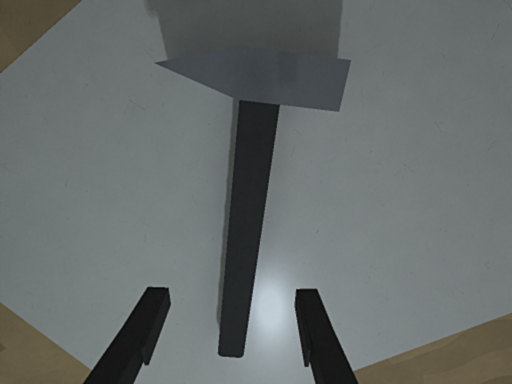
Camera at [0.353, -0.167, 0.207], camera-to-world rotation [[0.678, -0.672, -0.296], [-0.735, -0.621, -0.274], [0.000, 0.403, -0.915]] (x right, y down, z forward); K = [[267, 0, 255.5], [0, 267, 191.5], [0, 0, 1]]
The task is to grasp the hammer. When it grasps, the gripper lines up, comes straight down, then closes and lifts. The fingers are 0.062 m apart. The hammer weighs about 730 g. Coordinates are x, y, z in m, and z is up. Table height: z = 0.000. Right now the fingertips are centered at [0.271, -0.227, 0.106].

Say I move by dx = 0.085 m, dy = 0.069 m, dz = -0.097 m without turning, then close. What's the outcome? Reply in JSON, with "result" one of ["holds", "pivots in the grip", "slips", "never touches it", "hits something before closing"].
{"result": "hits something before closing"}

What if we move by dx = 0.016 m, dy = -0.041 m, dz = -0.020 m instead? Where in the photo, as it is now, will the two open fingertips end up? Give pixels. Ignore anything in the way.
[252, 290] and [357, 291]

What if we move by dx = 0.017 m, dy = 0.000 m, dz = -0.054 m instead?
[209, 219] and [302, 221]
